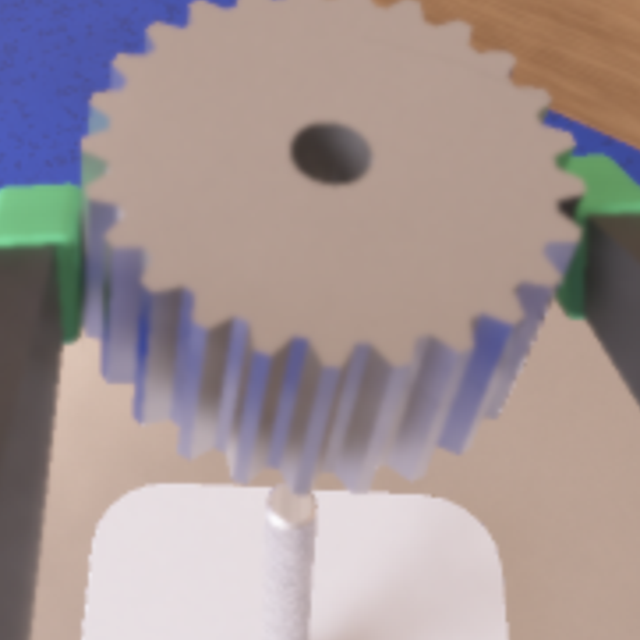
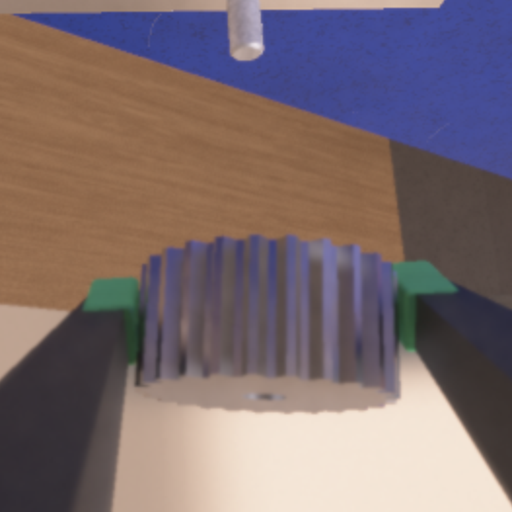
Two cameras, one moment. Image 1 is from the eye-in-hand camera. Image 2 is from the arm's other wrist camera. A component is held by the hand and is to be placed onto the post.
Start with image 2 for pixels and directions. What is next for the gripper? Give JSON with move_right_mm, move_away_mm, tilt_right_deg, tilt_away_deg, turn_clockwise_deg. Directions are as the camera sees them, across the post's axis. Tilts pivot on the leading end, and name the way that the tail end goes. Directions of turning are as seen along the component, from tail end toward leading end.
{"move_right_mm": -0.2, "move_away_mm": 1.7, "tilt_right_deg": 5, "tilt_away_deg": 3, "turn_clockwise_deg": 0}
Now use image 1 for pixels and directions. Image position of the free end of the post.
(291, 503)
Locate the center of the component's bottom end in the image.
(301, 292)
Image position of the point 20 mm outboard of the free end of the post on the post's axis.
(294, 404)
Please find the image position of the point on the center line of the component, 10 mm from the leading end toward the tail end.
(315, 225)
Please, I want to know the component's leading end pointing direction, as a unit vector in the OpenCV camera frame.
[-0.02, 0.65, 0.76]
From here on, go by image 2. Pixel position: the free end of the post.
(247, 54)
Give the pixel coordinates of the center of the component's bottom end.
(265, 275)
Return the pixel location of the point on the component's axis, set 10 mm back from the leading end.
(265, 336)
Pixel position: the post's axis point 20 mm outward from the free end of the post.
(255, 159)
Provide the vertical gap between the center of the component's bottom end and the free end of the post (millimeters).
41.0 mm
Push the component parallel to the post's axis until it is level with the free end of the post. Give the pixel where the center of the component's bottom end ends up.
(247, 49)
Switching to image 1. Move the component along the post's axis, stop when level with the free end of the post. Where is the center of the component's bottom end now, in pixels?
(292, 517)
